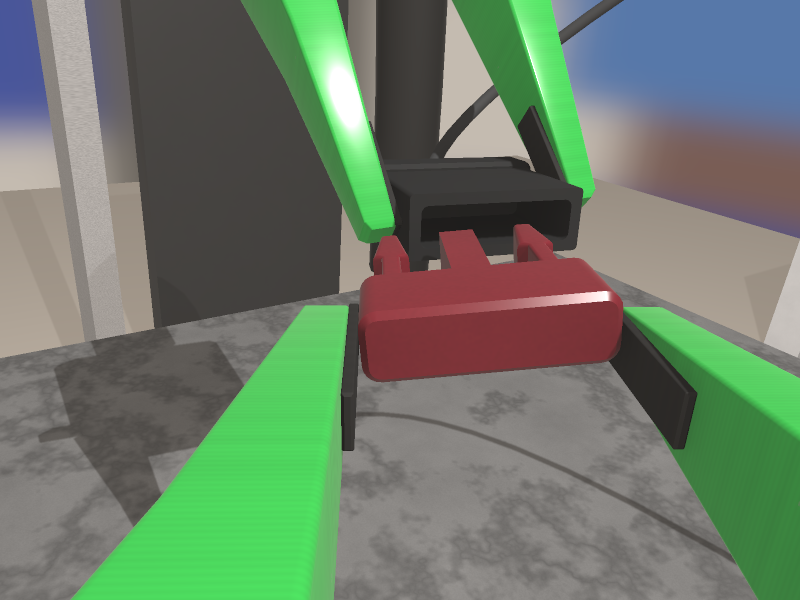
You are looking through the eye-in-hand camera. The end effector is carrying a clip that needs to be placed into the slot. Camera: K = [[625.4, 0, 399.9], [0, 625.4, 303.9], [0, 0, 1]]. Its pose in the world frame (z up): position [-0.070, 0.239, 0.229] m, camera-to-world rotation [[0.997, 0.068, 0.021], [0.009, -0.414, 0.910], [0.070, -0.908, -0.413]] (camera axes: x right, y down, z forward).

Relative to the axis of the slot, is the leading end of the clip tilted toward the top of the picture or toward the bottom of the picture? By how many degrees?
1° up

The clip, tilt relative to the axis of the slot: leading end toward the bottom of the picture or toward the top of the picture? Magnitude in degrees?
1° up

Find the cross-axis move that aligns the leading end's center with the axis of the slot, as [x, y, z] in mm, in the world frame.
[9.5, 3.1, 4.0]

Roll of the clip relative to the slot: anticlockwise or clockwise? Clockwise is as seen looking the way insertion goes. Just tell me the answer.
Anticlockwise

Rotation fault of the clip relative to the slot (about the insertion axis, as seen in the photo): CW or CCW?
CCW

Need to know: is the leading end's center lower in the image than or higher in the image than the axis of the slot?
Lower

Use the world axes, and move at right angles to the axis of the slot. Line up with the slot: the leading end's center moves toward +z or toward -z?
+z

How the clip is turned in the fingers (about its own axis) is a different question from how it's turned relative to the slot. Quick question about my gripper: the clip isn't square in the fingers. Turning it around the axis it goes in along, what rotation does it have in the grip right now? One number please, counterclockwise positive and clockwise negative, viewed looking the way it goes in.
6°

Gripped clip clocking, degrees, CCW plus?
+6°

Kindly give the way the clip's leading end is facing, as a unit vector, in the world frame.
[-0.05, 1.00, -0.03]

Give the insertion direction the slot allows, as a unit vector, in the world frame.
[-0.29, 0.96, -0.07]

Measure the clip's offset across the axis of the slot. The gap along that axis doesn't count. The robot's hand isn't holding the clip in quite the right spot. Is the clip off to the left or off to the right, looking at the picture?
It's off to the left.

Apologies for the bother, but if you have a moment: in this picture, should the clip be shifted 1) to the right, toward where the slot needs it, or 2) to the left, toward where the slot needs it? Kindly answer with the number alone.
1

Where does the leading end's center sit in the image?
(456, 249)

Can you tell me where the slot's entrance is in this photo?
(498, 223)

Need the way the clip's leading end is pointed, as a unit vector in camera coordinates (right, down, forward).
[-0.04, -0.39, 0.92]

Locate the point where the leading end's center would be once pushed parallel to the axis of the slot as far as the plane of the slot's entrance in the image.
(449, 244)

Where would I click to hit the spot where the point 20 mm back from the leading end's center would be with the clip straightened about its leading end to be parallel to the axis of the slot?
(500, 283)
